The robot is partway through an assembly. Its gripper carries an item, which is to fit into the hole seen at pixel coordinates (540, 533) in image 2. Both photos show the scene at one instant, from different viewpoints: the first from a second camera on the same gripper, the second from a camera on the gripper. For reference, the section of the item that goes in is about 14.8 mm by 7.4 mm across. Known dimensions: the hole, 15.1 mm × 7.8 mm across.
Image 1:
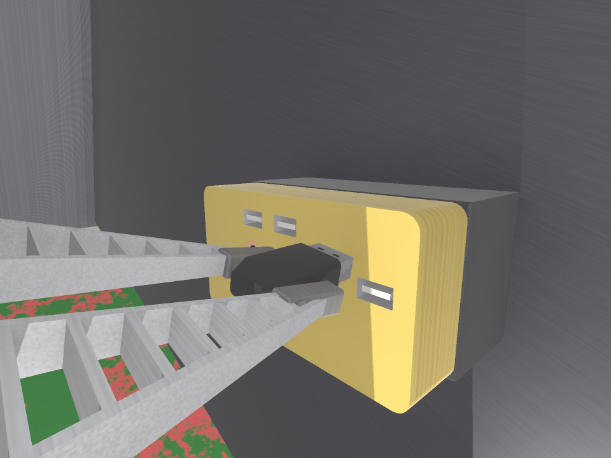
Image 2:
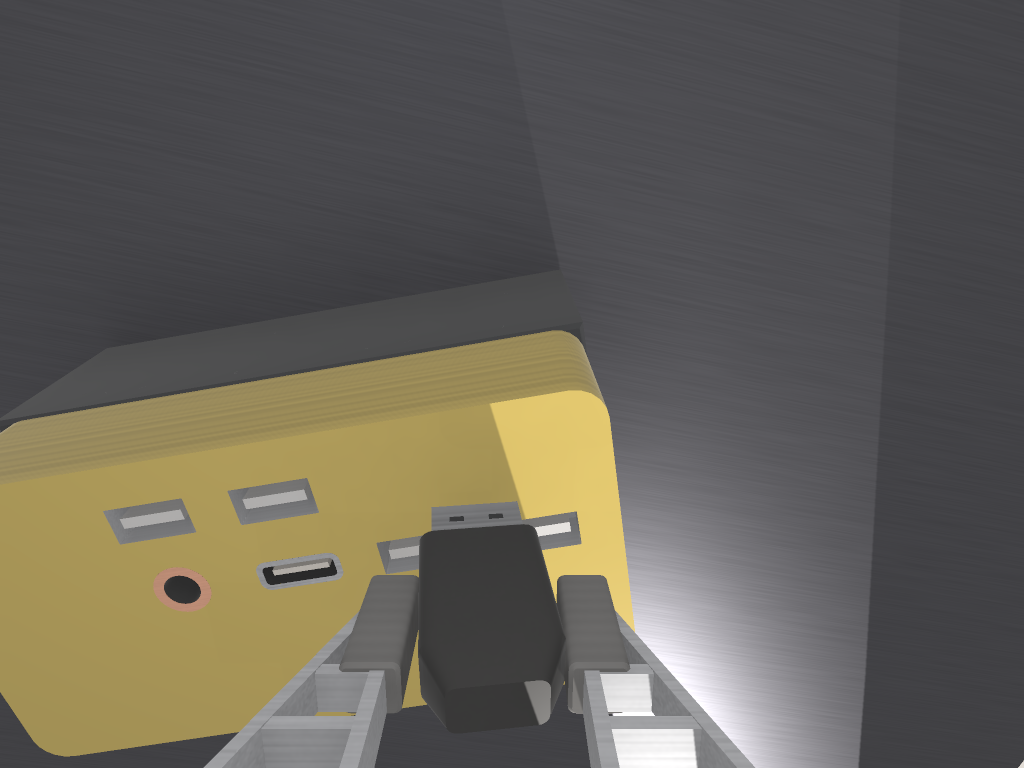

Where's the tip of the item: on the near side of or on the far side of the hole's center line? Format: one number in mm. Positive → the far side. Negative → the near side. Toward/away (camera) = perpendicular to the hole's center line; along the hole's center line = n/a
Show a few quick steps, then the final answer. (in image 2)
Image 2: tip at (474, 521), hole at (540, 533)
Image 1: tip at (334, 259), hole at (374, 293)
Let g be the gap along the axis, d the offset away from image 2's camera, and s the offset to the right in image 2
s ≈ -11.8 mm
In image 2 it looks -3.3 mm out along the axis: 0.61 g + 0.79 d + 0.06 s = -3.3
In image 1 it looks -15.2 mm across the axis (down is positive): 0.76 d + 0.65 s = -15.2
Solving: g = 8.6 mm, d = -9.9 mm
=> -9.9
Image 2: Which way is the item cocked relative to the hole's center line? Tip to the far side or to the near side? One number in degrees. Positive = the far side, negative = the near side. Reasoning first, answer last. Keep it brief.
Tip at (474, 521)
30 mm back along its center line: (491, 654)
If it were straight, that would be at (470, 659)
The difference has a component of 3.4 px to the near side
At about 5.69 px/mm, that's 3.4 / 5.69 = 0.6 mm
Its rear end leans asin(0.6 / 30) = 1° that way, so its tip points to the far side
=> 1
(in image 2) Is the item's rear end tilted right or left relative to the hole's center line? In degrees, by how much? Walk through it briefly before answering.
Tip at (474, 521)
30 mm back along its center line: (491, 654)
If it were straight, that would be at (470, 659)
The difference has a component of 21.2 px right
At about 7.64 px/mm, that's 21.2 / 7.64 = 2.8 mm
Its rear end leans asin(2.8 / 30) = 5° that way, so its tip points left
=> 5 degrees right
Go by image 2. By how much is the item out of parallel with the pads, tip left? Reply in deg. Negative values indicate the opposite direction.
7
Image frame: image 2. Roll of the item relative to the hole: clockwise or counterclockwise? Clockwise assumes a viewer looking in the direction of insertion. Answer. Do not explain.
Clockwise
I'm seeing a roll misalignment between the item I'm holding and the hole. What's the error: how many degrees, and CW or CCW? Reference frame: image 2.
10° CW
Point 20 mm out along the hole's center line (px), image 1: (333, 310)
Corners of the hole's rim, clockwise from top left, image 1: (357, 276), (393, 288), (392, 310), (356, 297)
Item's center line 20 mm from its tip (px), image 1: (293, 273)
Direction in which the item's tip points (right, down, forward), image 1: [0.67, -0.15, 0.73]
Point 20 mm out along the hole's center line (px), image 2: (549, 609)
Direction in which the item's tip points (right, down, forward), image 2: [-0.12, -0.37, 0.92]
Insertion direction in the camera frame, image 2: [-0.03, -0.40, 0.92]
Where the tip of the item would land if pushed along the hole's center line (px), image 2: (475, 493)
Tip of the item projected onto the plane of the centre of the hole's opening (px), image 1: (351, 255)
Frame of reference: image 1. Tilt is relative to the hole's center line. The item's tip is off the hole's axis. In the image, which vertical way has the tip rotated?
Up
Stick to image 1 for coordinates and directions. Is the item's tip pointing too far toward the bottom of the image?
No
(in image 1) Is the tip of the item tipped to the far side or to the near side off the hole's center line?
Far side
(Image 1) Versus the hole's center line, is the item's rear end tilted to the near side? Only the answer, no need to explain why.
Yes
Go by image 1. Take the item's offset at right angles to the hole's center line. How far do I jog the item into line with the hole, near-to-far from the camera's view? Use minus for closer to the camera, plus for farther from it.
-3.8 mm
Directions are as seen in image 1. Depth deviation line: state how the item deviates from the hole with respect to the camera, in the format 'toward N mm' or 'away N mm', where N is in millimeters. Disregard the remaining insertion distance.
away 3.8 mm
